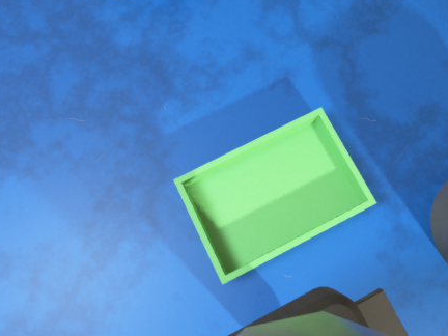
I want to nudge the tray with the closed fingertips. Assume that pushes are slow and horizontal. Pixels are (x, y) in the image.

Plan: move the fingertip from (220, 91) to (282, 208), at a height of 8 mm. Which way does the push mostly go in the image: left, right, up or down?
down

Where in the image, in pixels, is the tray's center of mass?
(273, 194)

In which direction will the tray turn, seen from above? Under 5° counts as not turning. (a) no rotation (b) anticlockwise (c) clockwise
a
